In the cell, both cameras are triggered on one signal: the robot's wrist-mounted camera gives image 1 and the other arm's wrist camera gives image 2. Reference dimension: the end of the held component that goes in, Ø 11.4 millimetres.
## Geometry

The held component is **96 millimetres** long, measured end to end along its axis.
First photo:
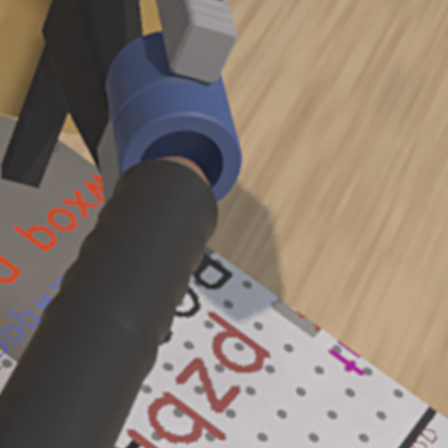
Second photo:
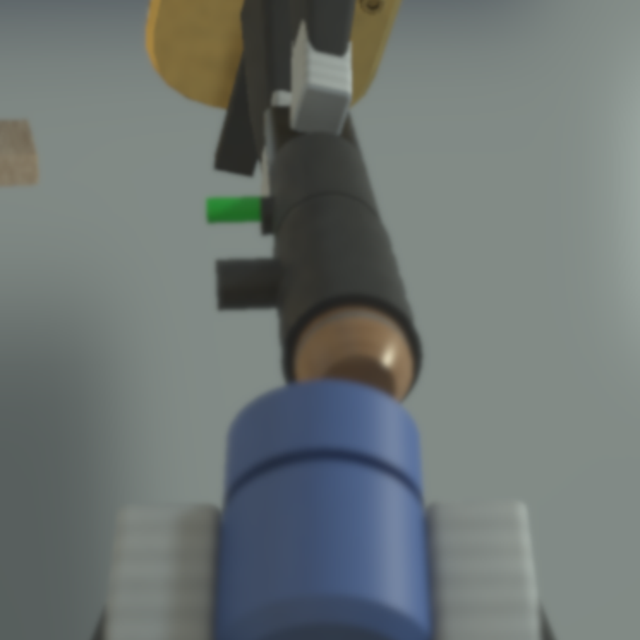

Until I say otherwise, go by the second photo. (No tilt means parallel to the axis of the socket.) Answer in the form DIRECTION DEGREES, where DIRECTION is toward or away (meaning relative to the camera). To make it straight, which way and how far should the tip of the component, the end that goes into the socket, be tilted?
away 21
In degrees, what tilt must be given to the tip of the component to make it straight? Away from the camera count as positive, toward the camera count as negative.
+21°
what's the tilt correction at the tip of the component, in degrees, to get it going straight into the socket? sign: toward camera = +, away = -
-21°
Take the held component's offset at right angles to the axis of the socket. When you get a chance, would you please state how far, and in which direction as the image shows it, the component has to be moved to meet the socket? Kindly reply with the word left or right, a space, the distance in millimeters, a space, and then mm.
left 3 mm
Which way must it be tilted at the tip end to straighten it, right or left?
left
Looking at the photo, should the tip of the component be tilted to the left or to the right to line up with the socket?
To the left.
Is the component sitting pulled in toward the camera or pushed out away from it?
Pushed out away from the camera, 3 mm.
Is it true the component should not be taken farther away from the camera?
Yes
